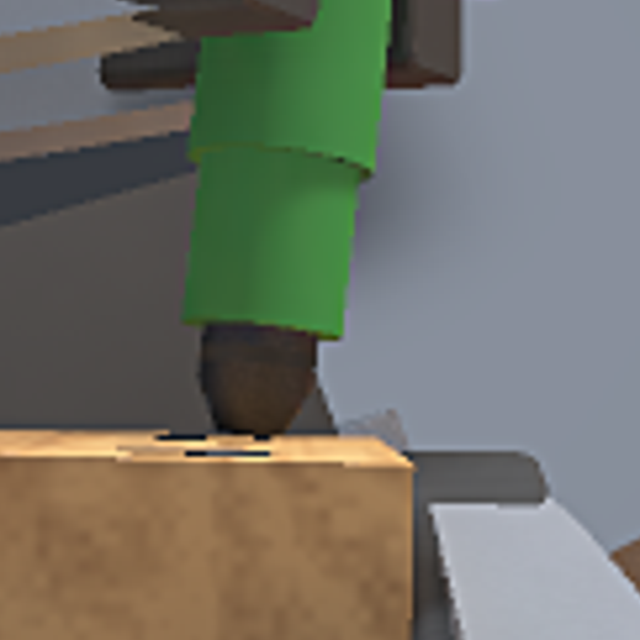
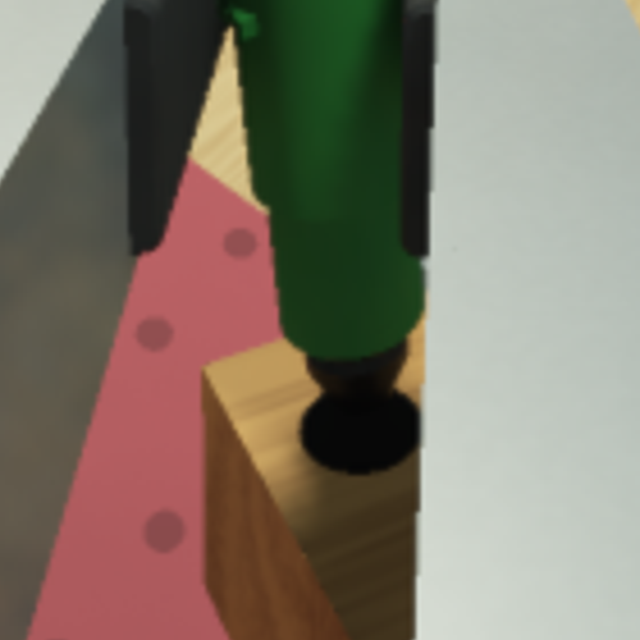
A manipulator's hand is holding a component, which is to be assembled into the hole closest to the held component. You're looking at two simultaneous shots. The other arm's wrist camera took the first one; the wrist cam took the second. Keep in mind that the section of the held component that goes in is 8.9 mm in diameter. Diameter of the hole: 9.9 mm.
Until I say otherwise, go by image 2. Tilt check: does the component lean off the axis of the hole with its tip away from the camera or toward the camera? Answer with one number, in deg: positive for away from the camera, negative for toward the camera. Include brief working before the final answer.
If it were straight, the component would be seen about 50° from end-on
It's seen about 53° from end-on
Its rear end leans 53 - 50 = 3° away from the camera, so its tip points toward the camera
Final answer: -3

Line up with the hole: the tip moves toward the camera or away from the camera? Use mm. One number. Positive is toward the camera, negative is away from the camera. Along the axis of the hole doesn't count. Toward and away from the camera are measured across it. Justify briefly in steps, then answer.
Image 2: tip at [361, 395], hole at [361, 426]
Image 1: tip at [249, 435], hole at [212, 439]
Let g be the gap along the axis, d the offset away from image 2's camera, and s the offset to the right in image 2
s ≈ 0.0 mm
In image 2 it looks 2.3 mm out along the axis: 0.76 g + 0.65 d = 2.3
In image 1 it looks 2.7 mm across the axis (right is positive): 0.88 d - 0.47 s = 2.7
Solving: g = 0.4 mm, d = 3.1 mm
Final answer: 3.1
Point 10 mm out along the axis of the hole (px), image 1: [216, 308]
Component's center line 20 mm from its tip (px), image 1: [278, 177]
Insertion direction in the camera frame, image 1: [-0.02, 0.99, -0.10]
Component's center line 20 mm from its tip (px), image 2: [339, 180]
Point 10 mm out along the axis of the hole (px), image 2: [362, 321]
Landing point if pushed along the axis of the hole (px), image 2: [361, 399]
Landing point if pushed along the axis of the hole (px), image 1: [249, 440]

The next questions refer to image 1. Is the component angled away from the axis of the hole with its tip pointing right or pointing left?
Left

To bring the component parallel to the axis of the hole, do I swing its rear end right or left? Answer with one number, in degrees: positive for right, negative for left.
-5

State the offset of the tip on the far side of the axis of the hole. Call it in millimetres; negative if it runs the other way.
-1.4
